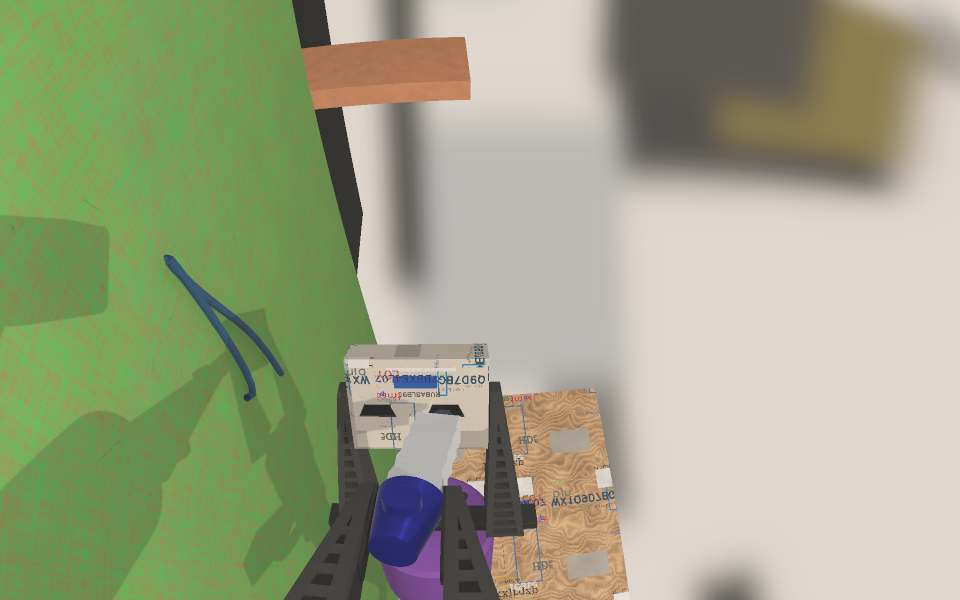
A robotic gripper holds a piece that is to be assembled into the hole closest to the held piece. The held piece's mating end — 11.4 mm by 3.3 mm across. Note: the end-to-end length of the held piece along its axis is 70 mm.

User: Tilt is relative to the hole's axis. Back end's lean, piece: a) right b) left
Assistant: b
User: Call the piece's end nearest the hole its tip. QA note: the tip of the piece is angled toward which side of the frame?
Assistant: Right
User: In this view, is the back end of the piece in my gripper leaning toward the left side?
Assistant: Yes
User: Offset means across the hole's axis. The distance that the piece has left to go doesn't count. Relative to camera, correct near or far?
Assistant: Far
